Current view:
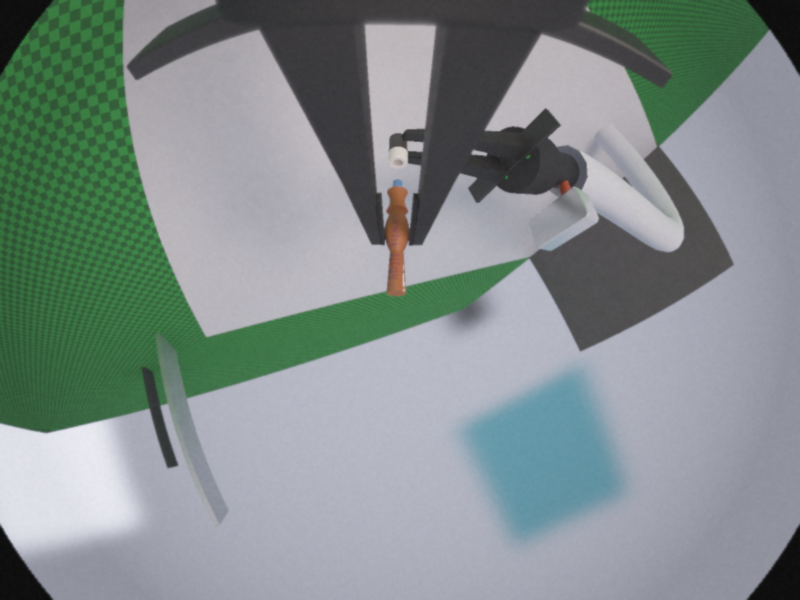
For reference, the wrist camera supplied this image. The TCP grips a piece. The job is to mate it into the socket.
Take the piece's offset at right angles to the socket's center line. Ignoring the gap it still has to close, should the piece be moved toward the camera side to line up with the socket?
No
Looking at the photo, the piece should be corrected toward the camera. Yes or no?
No
